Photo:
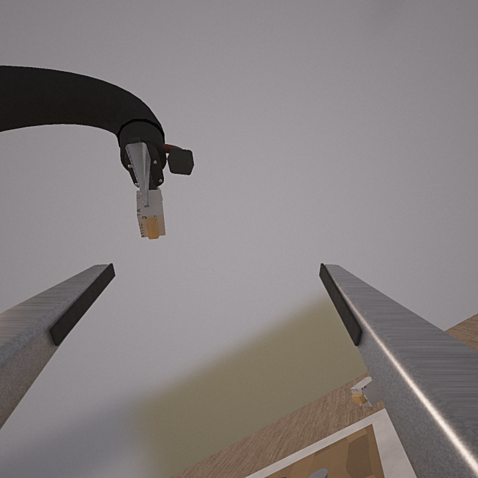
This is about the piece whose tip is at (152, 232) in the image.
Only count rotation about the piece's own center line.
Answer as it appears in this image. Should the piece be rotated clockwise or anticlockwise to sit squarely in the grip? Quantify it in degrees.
anticlockwise, 8.5°

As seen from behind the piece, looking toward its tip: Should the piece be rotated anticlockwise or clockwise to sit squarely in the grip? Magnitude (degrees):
clockwise, 8.5°
